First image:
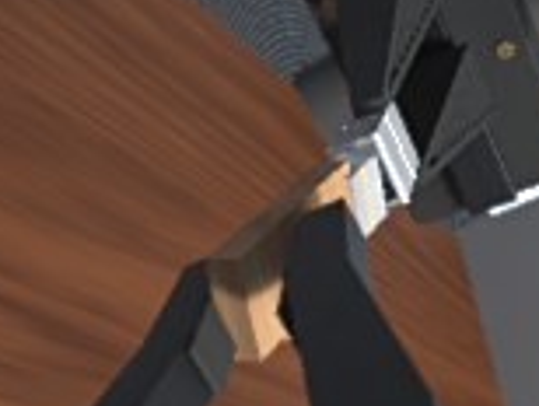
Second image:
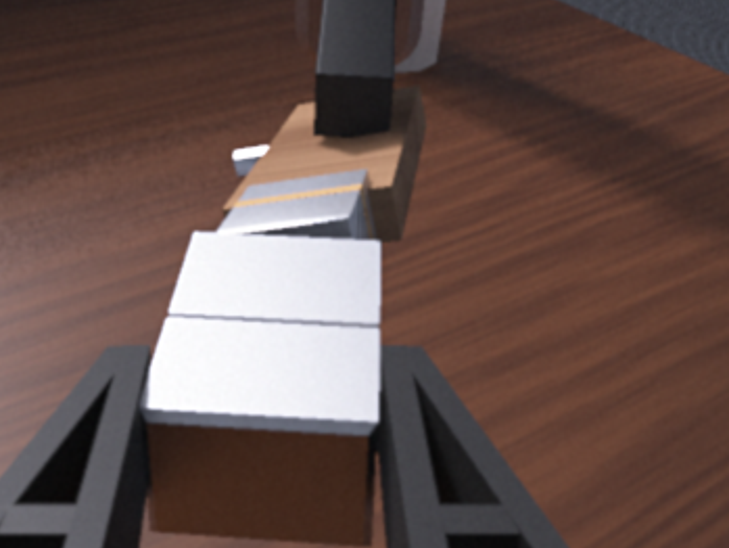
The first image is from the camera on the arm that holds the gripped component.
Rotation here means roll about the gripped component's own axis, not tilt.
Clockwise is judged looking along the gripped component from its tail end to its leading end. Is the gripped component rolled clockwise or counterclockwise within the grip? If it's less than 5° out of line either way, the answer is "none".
Clockwise
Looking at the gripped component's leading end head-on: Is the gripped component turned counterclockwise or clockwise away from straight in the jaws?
Counterclockwise
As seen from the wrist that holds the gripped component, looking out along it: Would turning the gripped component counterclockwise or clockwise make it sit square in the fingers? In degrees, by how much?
Counterclockwise, 16.7°
